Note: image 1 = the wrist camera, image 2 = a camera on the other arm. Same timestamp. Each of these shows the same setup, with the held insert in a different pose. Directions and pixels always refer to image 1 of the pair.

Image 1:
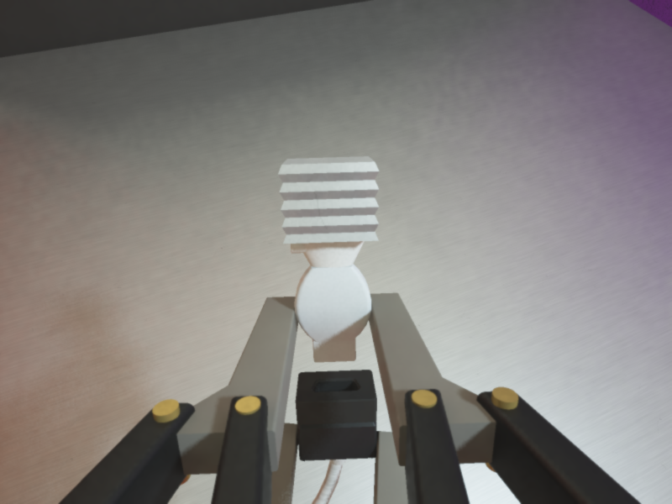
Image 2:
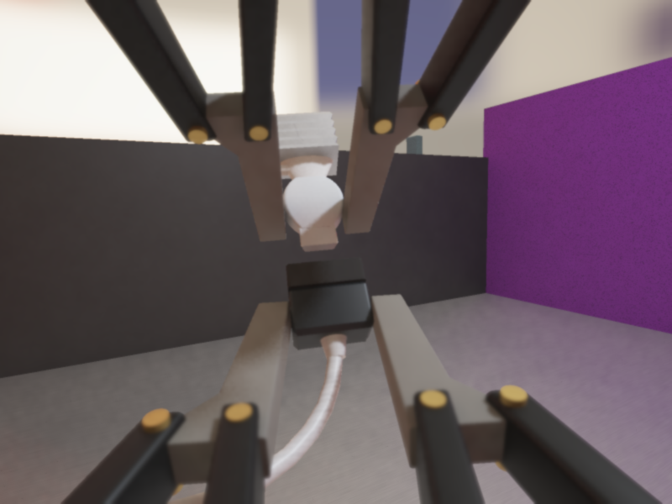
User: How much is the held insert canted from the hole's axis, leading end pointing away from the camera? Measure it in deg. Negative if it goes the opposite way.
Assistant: 0
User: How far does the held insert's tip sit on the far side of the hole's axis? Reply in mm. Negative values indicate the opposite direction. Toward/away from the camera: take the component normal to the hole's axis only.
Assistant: 0.0
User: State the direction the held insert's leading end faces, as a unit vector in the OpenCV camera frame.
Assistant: [0.03, 0.95, 0.31]
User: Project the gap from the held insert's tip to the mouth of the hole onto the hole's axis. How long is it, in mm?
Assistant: 9.7 mm

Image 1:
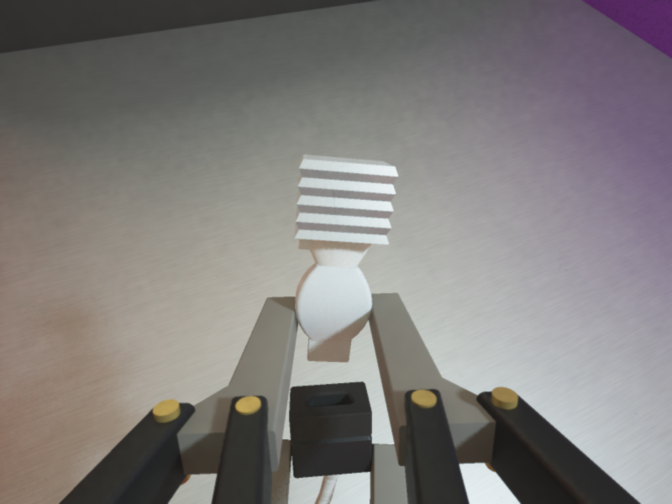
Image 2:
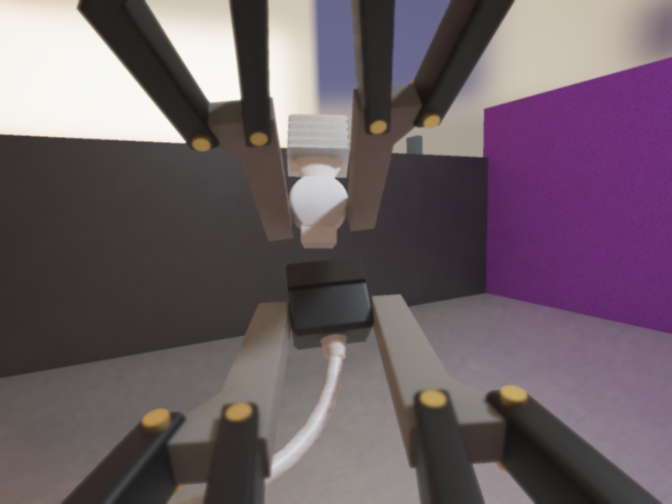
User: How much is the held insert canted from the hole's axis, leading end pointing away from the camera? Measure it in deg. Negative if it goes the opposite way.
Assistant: 0
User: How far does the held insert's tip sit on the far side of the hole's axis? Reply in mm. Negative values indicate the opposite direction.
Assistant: 3.1
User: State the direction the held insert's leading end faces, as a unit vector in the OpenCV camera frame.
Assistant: [-0.09, 0.95, 0.29]
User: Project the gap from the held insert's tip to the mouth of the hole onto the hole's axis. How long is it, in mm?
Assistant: 12.6 mm

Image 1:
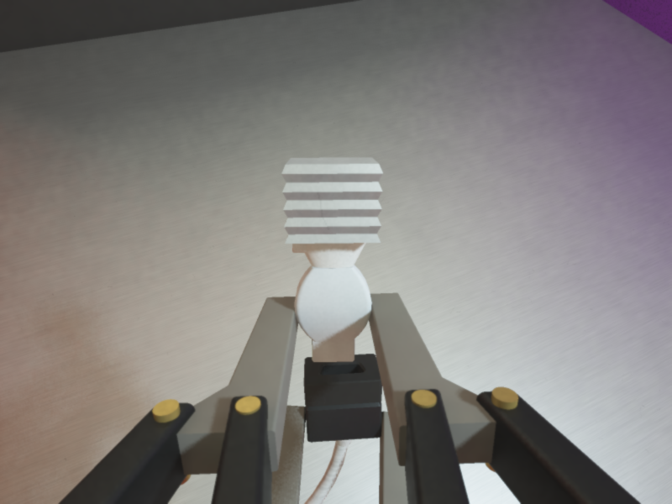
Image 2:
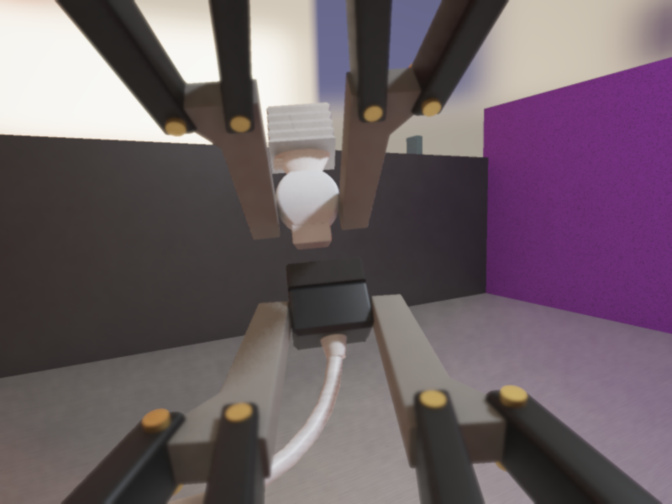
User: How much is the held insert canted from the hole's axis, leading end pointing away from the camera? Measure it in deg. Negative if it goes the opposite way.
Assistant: 1
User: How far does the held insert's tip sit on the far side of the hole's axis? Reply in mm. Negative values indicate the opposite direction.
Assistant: -5.7
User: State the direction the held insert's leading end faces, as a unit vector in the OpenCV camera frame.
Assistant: [0.00, 0.95, 0.32]
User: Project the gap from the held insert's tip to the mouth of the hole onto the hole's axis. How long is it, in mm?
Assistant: 7.4 mm

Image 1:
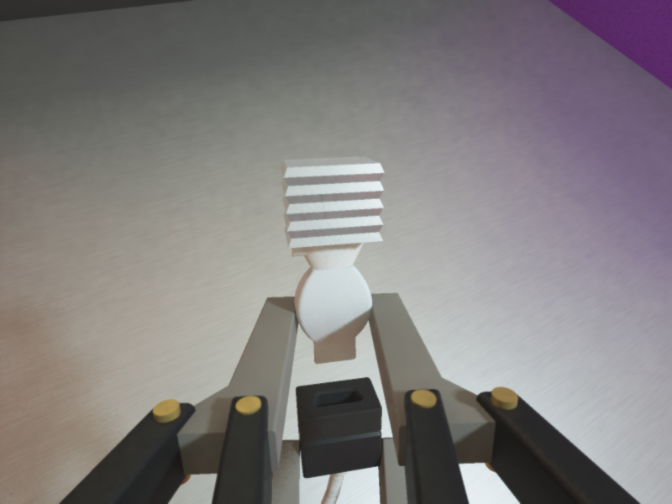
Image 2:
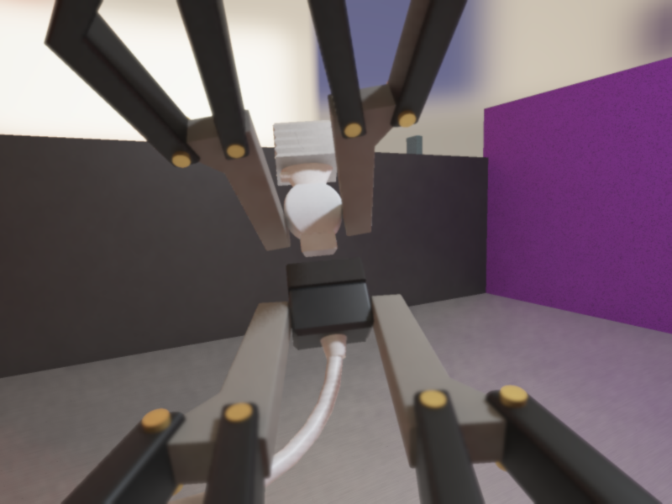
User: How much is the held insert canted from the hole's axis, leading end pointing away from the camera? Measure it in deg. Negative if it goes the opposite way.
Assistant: 0
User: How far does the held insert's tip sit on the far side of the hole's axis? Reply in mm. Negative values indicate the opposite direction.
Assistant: 5.1
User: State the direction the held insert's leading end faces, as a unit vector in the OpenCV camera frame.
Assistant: [0.02, 0.94, 0.34]
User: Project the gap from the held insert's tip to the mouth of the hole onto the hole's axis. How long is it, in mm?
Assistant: 10.6 mm

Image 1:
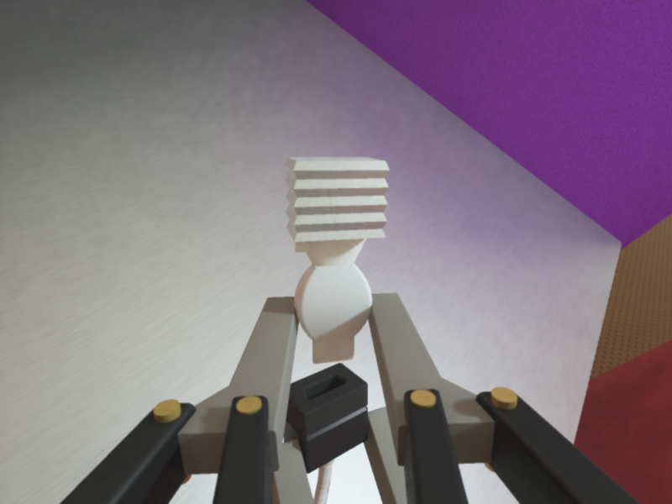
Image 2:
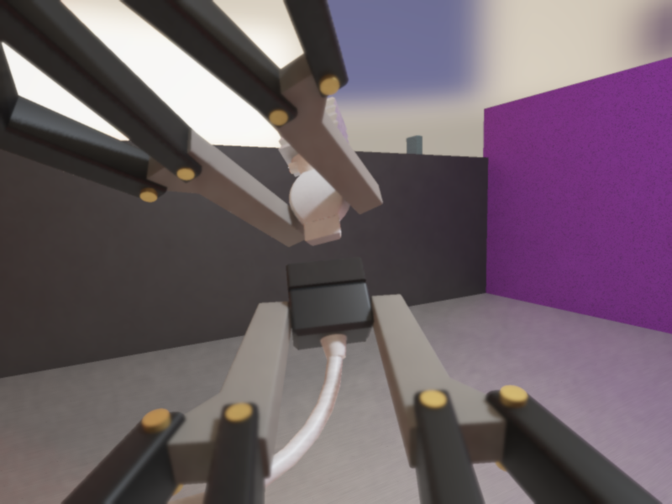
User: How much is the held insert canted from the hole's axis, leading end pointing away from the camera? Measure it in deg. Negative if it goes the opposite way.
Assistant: -2
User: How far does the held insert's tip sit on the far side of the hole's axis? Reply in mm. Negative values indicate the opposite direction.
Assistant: -1.6
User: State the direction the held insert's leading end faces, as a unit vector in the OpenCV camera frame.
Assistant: [-0.01, 0.96, 0.28]
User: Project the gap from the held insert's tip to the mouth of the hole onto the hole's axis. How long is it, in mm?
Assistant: 10.9 mm
